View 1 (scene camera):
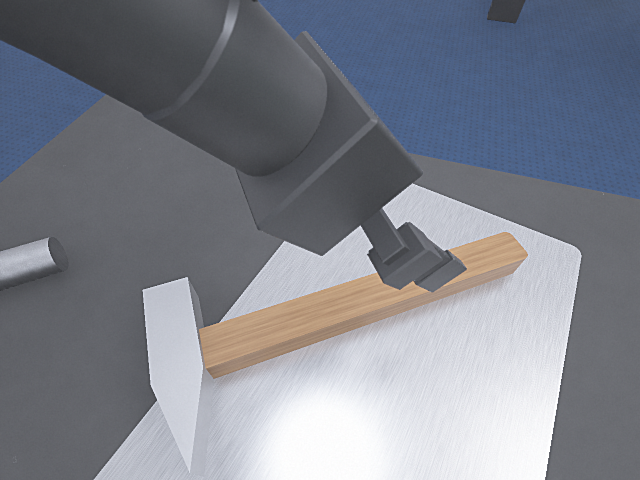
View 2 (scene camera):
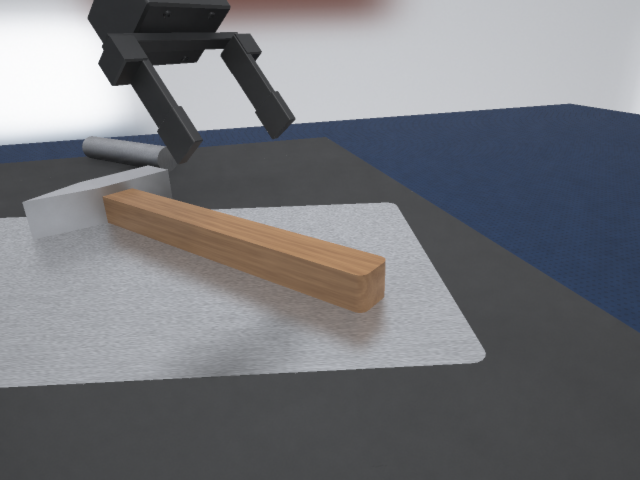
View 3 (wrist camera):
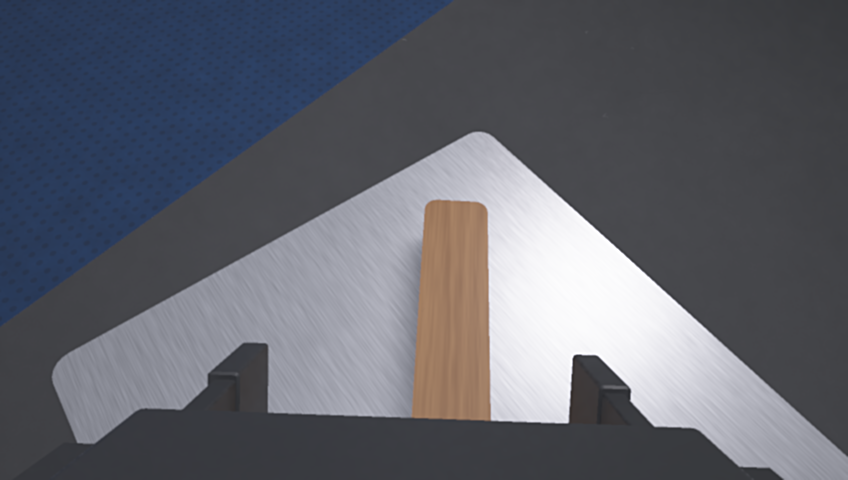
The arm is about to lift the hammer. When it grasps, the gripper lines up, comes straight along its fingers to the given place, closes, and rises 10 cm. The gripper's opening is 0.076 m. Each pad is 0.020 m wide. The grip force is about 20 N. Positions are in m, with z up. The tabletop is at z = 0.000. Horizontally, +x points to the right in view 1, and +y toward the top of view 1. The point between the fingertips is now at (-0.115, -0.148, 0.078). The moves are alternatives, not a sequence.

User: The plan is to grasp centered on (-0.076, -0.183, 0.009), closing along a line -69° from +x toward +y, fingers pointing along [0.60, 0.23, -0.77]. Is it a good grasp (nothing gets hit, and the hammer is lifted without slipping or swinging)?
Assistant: No

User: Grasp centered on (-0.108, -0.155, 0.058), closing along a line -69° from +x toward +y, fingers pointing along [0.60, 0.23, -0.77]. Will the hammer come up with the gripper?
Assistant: No.

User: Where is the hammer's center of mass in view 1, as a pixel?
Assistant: (207, 346)

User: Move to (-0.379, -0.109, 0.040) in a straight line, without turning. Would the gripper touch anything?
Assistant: No.
